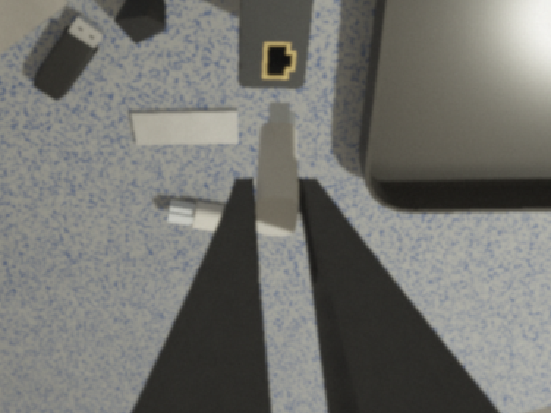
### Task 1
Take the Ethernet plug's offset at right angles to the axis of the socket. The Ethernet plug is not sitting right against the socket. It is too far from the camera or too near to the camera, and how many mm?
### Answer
Too far from the camera, by 11.2 mm.
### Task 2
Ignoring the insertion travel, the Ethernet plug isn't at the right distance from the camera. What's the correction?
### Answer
Bring it closer to the camera.
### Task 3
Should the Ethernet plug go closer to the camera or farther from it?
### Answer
Closer
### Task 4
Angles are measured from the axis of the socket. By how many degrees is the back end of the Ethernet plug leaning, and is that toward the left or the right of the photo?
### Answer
3°, toward the left.
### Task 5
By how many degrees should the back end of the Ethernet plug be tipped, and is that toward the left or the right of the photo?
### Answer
3°, toward the right.
